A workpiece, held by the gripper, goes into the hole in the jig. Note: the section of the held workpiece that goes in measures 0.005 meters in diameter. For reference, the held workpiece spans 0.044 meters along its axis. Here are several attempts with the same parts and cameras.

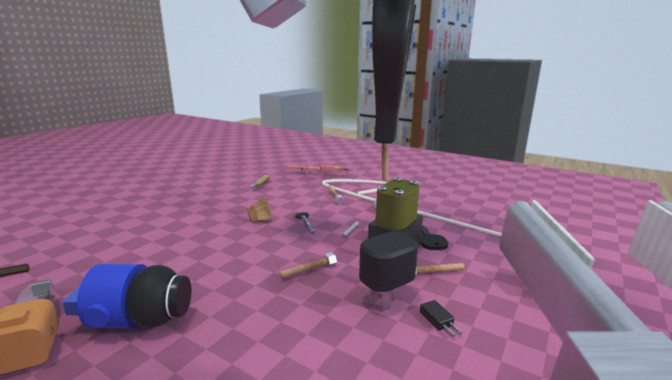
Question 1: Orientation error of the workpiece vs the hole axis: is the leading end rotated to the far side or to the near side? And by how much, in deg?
7° to the far side
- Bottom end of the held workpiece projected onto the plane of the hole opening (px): (384,186)
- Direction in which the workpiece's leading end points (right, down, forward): [0.07, 0.89, 0.45]

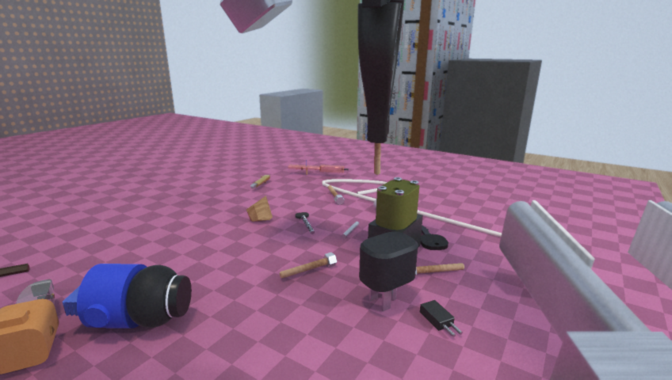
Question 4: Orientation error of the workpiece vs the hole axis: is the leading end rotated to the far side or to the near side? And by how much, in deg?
14° to the far side
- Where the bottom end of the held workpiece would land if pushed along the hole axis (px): (376,180)
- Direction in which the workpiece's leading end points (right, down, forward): [0.05, 0.83, 0.55]

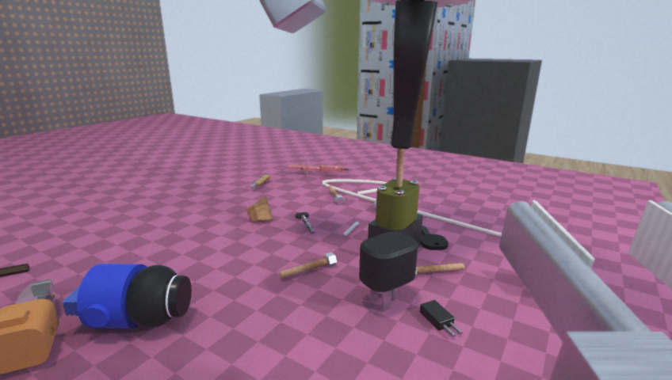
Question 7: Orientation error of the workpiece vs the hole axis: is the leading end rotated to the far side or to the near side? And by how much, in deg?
0°
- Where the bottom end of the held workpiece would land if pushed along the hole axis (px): (398,187)
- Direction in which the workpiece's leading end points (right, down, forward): [0.01, 0.94, 0.34]
